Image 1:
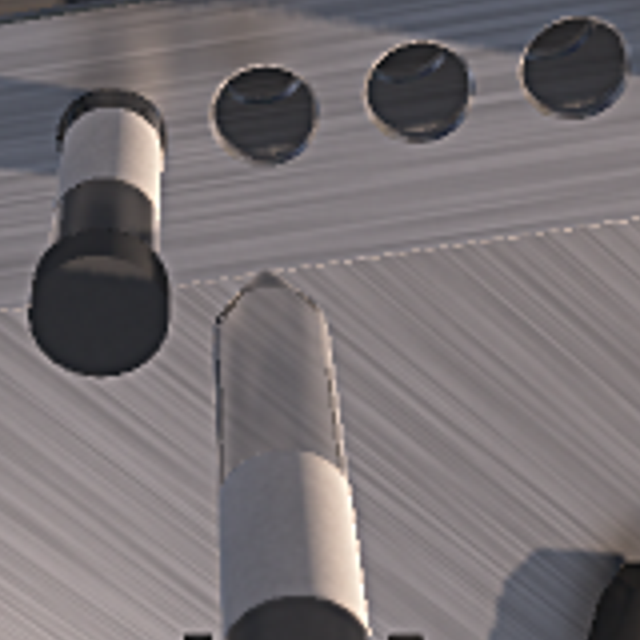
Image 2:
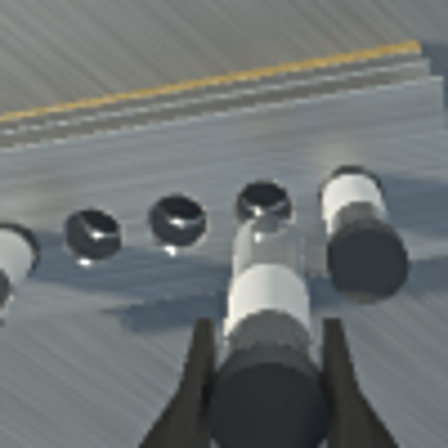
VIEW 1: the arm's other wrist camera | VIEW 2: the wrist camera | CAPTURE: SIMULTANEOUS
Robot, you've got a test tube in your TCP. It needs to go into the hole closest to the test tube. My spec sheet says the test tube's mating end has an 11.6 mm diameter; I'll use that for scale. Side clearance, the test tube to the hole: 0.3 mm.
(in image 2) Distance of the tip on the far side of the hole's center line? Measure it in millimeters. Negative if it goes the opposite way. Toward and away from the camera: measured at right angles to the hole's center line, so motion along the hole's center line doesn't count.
-5.7
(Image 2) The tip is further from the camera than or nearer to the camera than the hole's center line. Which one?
nearer
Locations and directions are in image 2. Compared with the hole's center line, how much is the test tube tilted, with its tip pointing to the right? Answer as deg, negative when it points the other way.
0
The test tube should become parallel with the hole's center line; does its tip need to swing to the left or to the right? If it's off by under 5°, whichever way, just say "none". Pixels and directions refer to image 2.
none
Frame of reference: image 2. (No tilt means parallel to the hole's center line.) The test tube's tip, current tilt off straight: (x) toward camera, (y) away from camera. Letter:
y
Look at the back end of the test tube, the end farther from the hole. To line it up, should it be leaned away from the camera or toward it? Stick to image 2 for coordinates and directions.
Away
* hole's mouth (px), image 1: (264, 116)
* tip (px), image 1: (266, 281)
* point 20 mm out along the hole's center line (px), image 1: (272, 191)
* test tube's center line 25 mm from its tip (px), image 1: (277, 422)
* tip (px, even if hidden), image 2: (268, 229)
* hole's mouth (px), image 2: (263, 209)
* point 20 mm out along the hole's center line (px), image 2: (263, 241)
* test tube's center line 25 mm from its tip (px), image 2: (268, 275)
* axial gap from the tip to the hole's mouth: 29.6 mm
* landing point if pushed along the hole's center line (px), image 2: (268, 183)
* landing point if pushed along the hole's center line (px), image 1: (255, 159)
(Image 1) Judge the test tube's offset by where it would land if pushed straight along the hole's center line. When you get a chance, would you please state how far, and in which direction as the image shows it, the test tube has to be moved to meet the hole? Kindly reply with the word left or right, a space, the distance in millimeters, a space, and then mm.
right 1.6 mm
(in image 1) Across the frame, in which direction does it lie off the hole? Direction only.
left
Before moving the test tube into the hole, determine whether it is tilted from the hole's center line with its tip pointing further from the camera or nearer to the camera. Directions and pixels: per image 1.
nearer
